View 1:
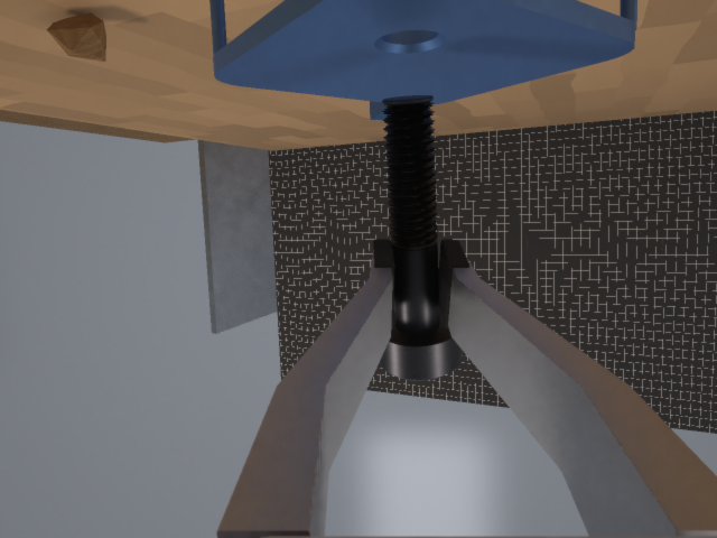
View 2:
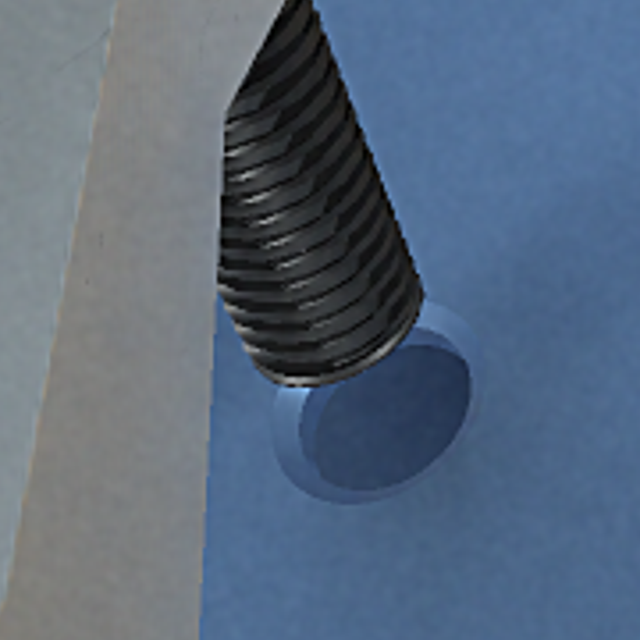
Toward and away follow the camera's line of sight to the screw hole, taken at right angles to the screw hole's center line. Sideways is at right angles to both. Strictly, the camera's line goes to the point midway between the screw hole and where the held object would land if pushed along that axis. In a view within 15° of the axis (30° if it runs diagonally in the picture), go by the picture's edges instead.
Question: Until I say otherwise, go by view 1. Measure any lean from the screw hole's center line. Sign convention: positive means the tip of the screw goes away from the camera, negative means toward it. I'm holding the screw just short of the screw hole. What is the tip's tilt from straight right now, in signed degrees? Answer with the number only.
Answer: -15.4
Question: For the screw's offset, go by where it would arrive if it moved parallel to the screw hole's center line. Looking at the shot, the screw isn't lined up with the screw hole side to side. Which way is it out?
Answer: Left
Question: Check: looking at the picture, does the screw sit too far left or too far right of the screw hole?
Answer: Too far left
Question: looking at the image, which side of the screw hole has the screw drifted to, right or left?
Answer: left
